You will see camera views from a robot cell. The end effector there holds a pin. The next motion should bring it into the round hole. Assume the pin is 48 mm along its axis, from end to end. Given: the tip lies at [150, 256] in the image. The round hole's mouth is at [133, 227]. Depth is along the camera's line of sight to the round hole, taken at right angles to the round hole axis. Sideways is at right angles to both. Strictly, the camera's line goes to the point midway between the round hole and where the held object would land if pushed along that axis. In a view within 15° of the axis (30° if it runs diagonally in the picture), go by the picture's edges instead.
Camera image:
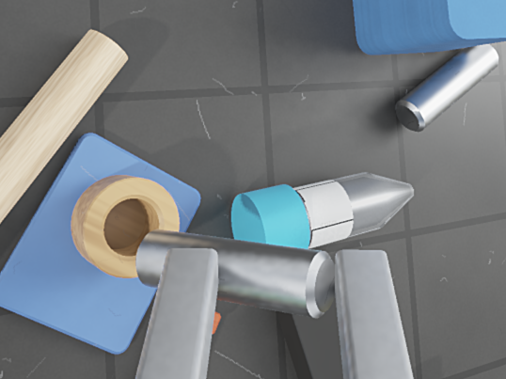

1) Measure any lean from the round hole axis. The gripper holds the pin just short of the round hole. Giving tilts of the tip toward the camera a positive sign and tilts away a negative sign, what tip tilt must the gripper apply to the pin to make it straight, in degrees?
-29.6°

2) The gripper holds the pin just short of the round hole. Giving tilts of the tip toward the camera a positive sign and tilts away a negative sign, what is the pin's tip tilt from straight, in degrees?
+29.6°

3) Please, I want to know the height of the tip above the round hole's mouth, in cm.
1.66

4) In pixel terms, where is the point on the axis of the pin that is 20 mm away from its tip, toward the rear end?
[217, 267]

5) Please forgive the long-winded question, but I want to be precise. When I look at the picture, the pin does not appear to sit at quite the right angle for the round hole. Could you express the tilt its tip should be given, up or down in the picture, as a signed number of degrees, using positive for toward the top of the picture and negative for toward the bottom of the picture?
+12.0°

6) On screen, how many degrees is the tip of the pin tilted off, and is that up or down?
12.0°, down

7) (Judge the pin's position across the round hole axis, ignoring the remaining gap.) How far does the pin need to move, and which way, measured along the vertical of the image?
4.7 mm toward the top

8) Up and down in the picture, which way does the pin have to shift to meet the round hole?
Up

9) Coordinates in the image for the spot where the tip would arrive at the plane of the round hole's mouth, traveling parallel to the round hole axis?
[130, 246]

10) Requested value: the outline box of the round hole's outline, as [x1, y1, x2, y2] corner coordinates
[104, 198, 160, 256]

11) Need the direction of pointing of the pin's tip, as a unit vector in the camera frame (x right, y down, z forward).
[-0.87, 0.02, 0.49]
